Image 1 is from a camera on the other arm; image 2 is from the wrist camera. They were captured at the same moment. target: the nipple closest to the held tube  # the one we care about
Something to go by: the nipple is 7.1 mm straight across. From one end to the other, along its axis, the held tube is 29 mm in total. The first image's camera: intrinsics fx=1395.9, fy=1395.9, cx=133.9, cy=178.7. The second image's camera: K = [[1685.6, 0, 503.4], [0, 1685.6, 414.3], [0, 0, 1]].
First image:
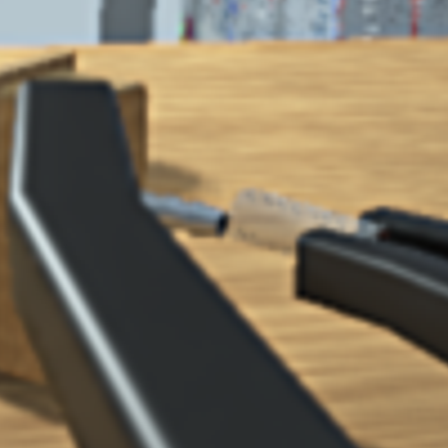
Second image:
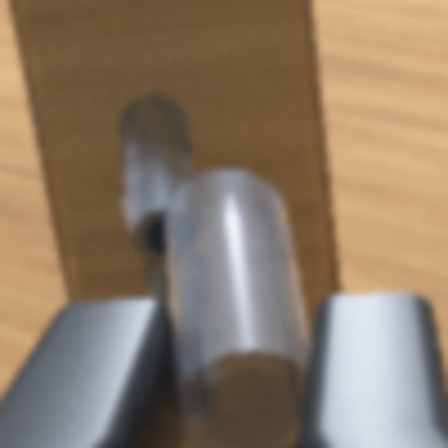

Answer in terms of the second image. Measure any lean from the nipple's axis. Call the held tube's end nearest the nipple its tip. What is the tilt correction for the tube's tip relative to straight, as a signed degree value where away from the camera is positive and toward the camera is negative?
+4.5°
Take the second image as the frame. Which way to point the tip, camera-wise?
Away from the camera.
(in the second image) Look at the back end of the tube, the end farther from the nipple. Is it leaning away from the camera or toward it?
Away
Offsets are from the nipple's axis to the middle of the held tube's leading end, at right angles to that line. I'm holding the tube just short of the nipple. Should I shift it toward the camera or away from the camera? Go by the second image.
I should shift it away from the camera.
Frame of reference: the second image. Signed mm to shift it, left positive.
5.5 mm
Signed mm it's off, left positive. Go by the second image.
-5.5 mm
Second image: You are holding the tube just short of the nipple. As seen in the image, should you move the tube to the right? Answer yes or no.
No
